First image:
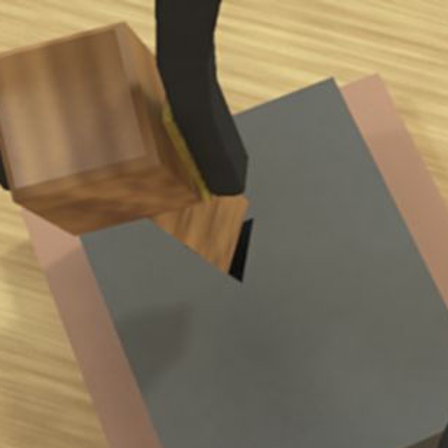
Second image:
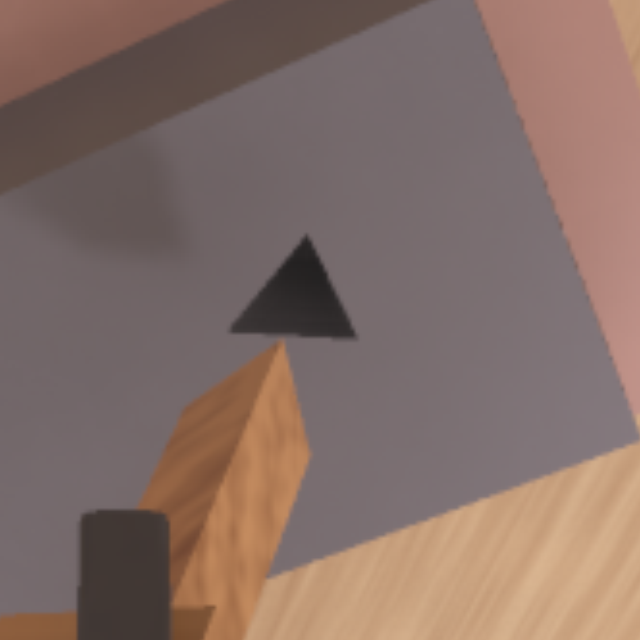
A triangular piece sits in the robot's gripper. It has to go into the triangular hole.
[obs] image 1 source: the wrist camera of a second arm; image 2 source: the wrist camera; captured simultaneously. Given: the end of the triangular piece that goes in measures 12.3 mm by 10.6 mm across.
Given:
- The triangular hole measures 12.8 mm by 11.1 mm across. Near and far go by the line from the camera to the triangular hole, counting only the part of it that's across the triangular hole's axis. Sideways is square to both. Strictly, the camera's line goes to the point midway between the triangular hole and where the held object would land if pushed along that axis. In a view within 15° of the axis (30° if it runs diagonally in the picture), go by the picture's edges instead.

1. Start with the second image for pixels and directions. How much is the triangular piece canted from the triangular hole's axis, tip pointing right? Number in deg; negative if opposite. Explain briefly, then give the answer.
Tip at (260, 396)
30 mm back along its center line: (177, 596)
If it were straight, that would be at (281, 609)
The difference has a component of 102.0 px left
At about 12.82 px/mm, that's 102.0 / 12.82 = 8.0 mm
Its back end leans asin(8.0 / 30) = 15° that way, so its tip points right
So: +15
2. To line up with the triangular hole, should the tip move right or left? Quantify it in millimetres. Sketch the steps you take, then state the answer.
Tip at (260, 396), triangular hole at (297, 302)
Gap along the axis ≈ 12.9 mm
Pushed straight in, it lands at (253, 321)
Its miss has a component of 46.1 px left
Scale that way ≈ 10.59 px/mm
Offset = 46.1 / 10.59 = 4.4 mm
So: right, 4.4 mm
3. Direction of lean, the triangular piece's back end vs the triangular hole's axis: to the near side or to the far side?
near side
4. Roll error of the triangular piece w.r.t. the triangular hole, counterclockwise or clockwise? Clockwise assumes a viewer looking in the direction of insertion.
clockwise
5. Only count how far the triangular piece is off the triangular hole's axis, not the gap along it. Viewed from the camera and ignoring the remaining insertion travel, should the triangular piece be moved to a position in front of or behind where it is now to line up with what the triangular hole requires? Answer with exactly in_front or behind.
in_front
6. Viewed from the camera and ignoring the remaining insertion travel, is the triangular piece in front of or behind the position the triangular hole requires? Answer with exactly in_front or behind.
behind
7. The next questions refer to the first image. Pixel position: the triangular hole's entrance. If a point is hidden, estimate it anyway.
(226, 248)
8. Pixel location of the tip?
(218, 233)
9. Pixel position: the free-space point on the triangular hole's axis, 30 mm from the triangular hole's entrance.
(178, 152)
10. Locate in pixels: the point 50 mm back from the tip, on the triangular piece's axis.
(101, 137)
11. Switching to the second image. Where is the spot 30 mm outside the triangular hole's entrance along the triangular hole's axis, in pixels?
(322, 490)
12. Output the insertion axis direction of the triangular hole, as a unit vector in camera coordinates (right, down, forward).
[0.00, -0.64, 0.76]
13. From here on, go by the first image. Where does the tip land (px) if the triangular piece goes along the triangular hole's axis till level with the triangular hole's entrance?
(236, 270)
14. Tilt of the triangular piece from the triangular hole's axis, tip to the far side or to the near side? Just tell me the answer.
far side
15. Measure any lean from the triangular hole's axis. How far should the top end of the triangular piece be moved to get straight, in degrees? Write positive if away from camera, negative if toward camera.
+13°
